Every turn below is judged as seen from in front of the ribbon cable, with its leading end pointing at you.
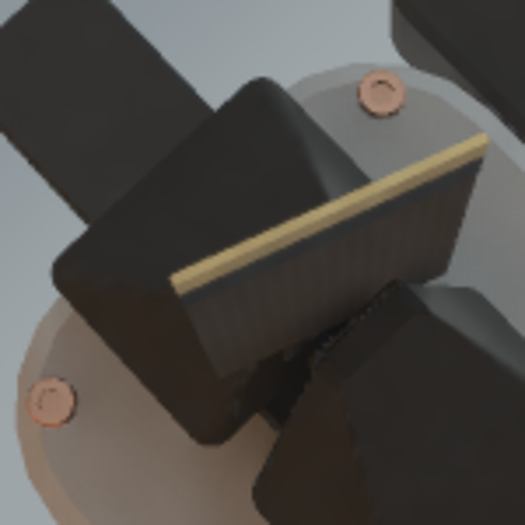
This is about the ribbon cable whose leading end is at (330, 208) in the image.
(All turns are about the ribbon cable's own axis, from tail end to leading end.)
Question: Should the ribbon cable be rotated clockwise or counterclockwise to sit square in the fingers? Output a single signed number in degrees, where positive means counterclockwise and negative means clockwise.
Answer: 18.7
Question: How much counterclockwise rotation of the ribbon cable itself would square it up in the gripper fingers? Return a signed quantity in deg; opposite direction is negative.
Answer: 18.7
